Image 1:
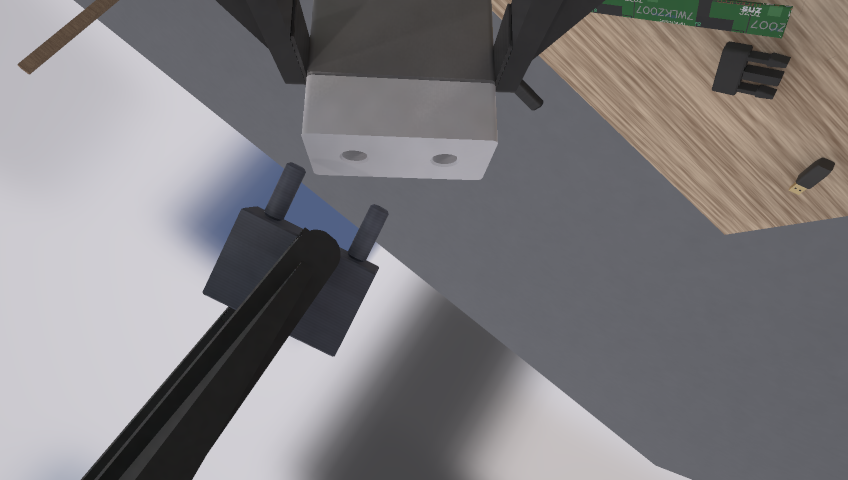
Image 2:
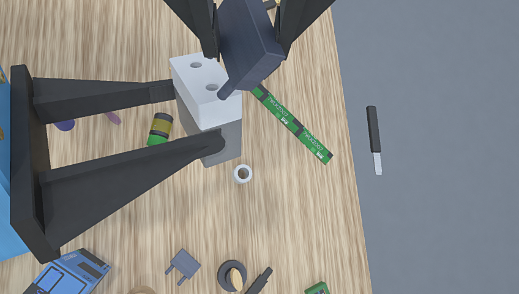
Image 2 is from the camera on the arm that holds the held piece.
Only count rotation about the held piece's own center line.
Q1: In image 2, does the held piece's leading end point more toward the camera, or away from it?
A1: away
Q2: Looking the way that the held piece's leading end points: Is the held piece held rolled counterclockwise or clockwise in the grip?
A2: counterclockwise
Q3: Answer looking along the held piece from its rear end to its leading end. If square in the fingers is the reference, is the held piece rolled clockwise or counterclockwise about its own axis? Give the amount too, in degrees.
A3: 22° counterclockwise
